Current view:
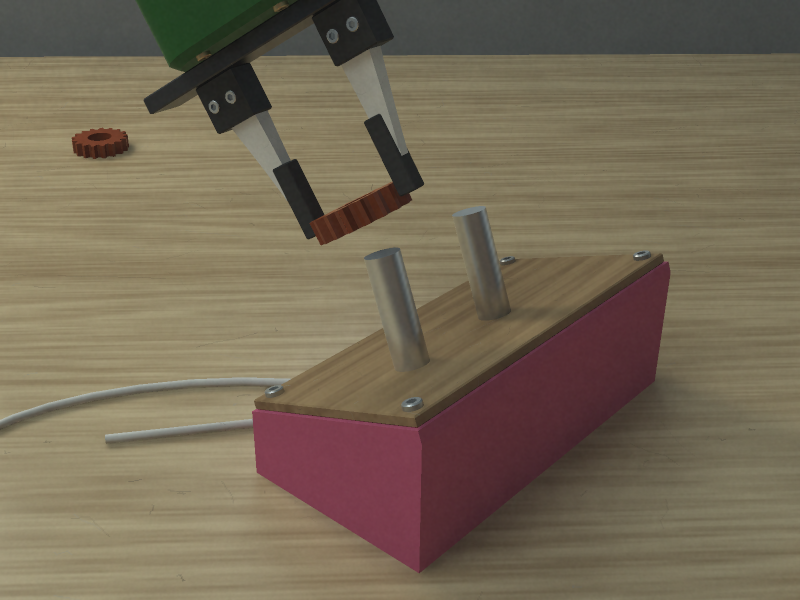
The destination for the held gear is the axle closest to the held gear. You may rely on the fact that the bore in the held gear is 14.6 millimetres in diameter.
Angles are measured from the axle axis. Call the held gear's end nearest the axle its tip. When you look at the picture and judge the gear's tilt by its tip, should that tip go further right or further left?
The tip should go further left.
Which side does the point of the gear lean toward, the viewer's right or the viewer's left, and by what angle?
The viewer's right, 11°
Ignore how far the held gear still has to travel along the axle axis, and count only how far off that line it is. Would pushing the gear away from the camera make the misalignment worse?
Yes
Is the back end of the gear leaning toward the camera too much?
No
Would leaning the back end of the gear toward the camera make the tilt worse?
No
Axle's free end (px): [382, 253]
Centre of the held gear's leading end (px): [366, 222]
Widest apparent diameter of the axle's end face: 38 px
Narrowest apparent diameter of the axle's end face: 8 px
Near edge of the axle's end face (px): [383, 257]
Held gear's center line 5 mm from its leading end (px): [359, 208]
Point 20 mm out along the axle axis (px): [365, 194]
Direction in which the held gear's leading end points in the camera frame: [0.44, 0.89, 0.13]
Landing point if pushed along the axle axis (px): [374, 250]
